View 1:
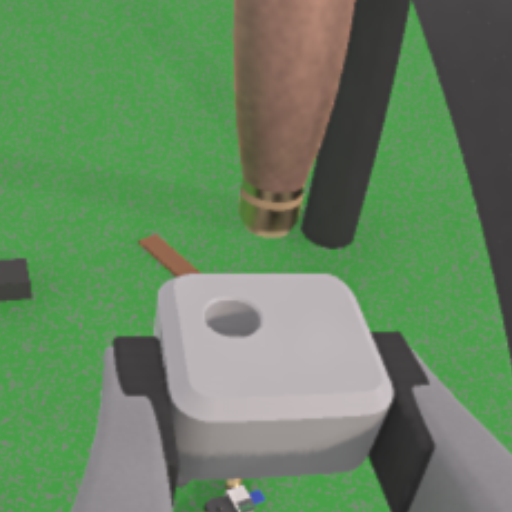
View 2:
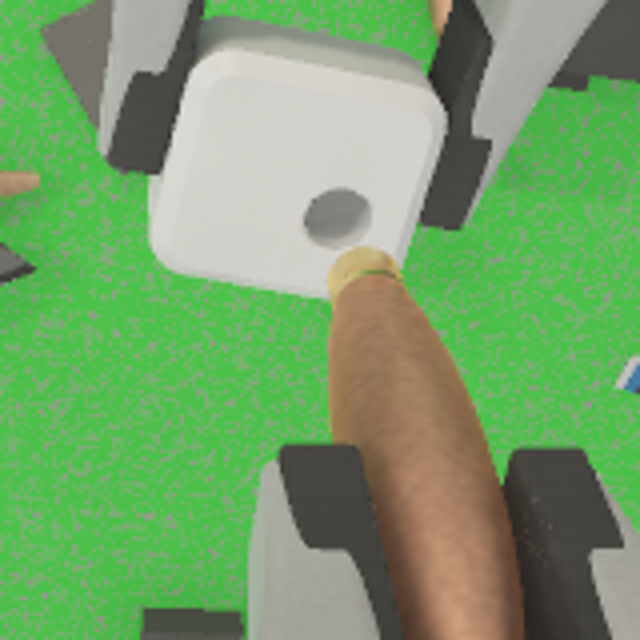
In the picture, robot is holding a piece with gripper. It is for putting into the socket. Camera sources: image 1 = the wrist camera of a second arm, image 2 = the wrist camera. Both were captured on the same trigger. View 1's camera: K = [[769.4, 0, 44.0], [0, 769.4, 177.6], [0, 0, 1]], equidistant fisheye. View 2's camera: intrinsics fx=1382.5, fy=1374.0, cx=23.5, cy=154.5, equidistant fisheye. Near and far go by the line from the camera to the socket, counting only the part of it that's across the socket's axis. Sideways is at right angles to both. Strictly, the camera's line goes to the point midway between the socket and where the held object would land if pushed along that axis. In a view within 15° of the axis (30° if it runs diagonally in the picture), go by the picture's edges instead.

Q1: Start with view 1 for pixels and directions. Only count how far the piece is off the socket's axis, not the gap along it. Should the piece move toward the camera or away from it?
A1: away
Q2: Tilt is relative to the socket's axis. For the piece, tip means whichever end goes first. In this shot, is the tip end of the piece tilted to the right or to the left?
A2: It's tilted to the right.
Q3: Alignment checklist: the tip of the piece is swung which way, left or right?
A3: right
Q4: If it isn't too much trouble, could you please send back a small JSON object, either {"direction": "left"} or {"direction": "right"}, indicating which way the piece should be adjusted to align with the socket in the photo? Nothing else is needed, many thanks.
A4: {"direction": "left"}
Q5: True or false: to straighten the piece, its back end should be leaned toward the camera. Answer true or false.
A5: true
